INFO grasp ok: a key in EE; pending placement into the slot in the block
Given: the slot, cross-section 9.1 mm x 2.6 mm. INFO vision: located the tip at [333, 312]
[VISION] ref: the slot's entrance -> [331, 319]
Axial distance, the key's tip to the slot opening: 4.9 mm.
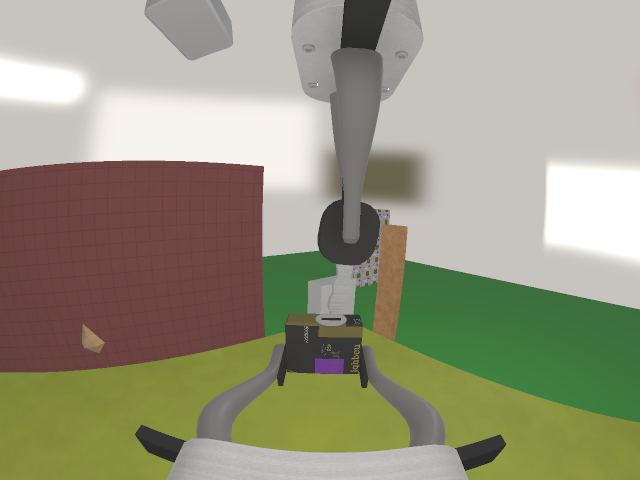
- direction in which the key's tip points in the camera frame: [-0.18, 0.97, 0.15]
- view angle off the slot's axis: 64°
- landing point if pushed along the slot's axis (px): [332, 322]

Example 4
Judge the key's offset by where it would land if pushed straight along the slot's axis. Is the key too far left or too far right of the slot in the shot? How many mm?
Right, 0.8 mm

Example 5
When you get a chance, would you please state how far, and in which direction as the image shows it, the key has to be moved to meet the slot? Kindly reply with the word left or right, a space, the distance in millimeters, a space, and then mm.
left 0.8 mm

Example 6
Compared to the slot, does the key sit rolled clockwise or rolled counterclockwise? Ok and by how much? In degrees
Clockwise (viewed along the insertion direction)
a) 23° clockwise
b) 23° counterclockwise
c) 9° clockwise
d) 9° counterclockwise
b

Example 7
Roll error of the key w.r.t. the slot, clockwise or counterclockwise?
counterclockwise

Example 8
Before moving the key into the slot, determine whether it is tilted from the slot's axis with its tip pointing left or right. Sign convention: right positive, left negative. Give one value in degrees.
-9

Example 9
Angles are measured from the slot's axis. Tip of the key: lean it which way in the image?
Right

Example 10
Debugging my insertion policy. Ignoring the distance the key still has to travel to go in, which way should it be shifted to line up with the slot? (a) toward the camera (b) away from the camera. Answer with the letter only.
b

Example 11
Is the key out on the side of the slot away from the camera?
No

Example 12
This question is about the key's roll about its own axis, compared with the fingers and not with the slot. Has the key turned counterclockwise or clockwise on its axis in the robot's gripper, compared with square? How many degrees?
counterclockwise, 23°
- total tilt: 9°
